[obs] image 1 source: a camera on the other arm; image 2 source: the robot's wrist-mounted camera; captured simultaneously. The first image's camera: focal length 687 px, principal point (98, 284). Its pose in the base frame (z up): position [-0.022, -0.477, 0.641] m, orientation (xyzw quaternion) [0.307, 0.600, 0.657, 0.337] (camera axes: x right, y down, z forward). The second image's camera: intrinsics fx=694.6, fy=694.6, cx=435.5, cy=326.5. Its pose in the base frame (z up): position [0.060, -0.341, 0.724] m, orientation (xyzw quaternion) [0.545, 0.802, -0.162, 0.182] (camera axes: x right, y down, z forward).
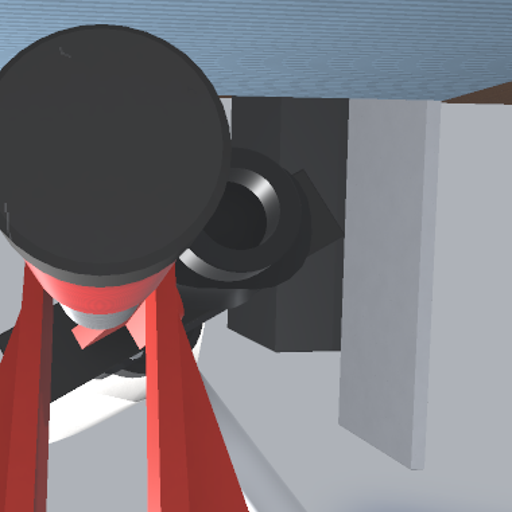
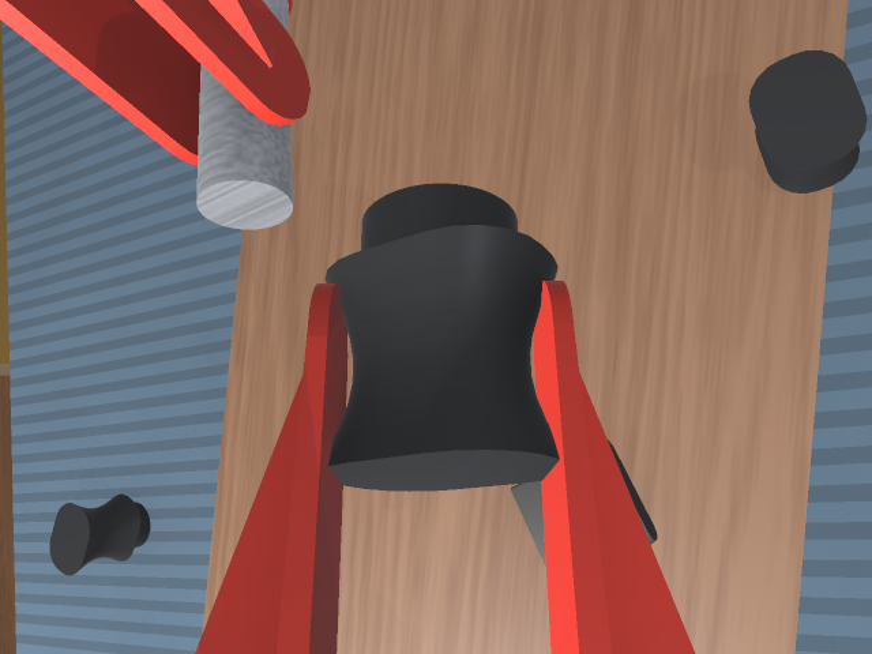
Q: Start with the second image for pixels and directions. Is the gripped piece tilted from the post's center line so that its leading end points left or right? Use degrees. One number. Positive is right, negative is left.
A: 5
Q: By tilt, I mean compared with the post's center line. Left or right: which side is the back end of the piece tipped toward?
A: Left
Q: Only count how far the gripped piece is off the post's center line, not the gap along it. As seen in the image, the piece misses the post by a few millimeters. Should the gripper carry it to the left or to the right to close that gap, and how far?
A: To the left, 27.0 mm
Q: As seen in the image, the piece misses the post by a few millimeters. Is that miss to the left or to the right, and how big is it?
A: To the right, 27.0 mm
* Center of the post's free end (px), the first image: (99, 287)
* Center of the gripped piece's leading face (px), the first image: (238, 208)
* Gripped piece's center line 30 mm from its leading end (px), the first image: (199, 248)
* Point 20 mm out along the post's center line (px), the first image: (99, 300)
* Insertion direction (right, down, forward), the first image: [0.00, -0.12, -0.99]
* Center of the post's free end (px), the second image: (245, 206)
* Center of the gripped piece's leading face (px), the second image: (439, 225)
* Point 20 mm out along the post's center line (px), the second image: (245, 338)
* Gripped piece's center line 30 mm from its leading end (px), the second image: (441, 435)
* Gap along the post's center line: 5.3 mm
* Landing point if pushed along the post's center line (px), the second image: (435, 192)
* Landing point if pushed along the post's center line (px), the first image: (245, 200)
